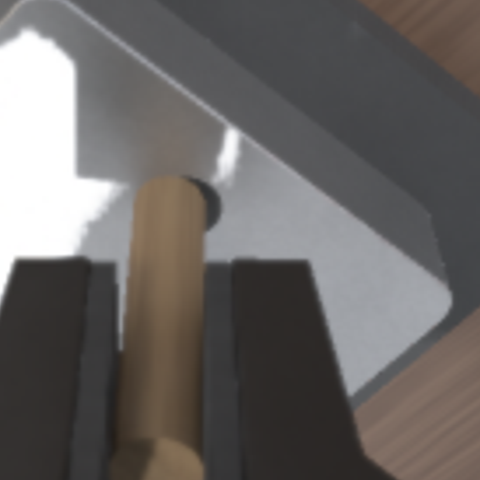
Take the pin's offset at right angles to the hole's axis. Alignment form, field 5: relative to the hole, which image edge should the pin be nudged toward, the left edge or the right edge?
Right edge

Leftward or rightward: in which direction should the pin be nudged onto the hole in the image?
Rightward

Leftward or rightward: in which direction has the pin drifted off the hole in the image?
Leftward
